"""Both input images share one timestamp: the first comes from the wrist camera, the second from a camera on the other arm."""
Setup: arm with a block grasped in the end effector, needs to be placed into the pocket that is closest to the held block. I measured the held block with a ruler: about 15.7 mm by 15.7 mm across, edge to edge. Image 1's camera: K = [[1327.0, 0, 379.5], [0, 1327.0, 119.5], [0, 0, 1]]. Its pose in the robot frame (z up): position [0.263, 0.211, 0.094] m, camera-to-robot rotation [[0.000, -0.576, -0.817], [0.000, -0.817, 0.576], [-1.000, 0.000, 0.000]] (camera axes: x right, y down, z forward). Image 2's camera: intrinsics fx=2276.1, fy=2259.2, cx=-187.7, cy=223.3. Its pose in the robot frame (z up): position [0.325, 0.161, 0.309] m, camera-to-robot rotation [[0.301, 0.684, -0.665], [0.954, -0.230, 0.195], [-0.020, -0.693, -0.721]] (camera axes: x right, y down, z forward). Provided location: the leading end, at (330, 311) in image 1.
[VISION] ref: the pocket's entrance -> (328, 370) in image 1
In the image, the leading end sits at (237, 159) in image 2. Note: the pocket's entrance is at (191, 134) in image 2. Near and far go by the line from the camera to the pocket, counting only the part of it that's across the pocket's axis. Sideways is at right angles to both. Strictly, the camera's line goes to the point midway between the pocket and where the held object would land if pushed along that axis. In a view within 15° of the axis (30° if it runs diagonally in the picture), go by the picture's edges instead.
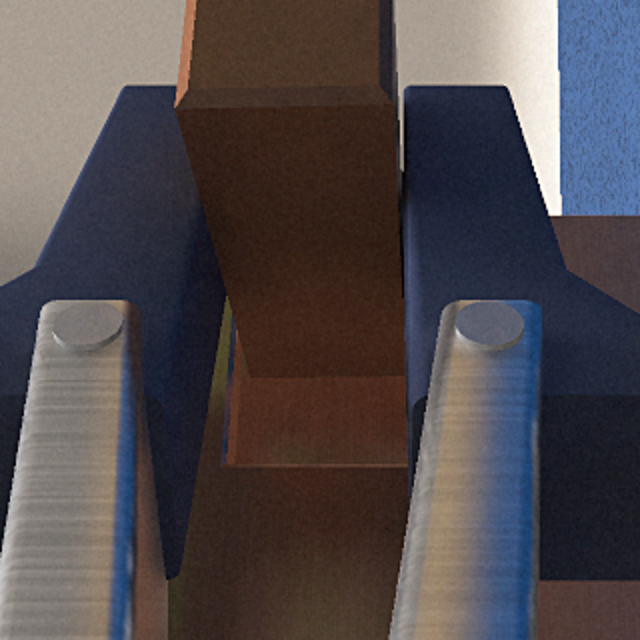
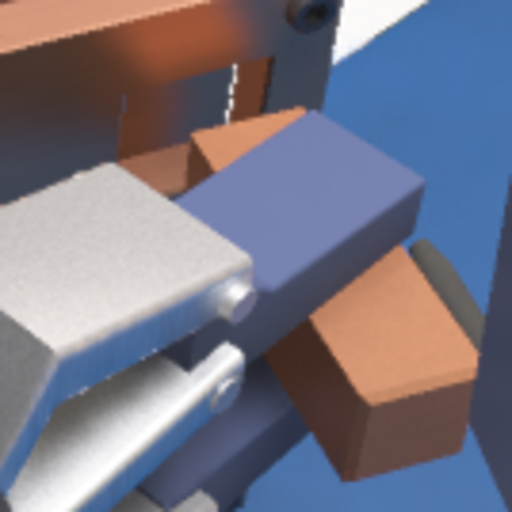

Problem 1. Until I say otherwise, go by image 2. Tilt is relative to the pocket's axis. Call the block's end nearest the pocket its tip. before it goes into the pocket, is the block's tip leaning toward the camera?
no
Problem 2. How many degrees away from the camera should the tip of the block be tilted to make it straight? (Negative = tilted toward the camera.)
-2.8°
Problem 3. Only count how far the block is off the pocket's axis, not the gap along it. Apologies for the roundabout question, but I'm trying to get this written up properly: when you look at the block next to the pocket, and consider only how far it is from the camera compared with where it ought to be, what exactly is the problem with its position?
It's too far from the camera
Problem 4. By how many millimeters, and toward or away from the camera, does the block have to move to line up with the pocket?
2 mm toward the camera.
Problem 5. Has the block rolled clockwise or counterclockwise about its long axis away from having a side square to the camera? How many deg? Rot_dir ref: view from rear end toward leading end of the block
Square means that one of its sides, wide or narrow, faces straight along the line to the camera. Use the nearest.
28.7° clockwise
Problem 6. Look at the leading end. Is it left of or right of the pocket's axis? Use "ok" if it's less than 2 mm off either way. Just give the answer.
right
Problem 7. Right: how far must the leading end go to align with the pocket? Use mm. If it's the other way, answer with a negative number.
-3
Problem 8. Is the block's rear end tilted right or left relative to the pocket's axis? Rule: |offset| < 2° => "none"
none
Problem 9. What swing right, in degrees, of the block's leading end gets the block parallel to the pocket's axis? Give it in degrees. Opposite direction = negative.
-0.9
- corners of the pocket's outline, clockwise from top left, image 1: (239, 286), (422, 286), (426, 461), (226, 461)
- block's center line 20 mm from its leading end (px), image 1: (316, 213)
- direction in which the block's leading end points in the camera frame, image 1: [0.04, 0.57, 0.82]
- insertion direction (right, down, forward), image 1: [0.00, 0.60, 0.80]
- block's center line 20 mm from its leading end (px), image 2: (305, 262)
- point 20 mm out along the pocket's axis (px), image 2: (261, 236)
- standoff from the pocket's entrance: 6 mm
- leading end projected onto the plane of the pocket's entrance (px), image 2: (216, 129)
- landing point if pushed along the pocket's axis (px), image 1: (332, 339)
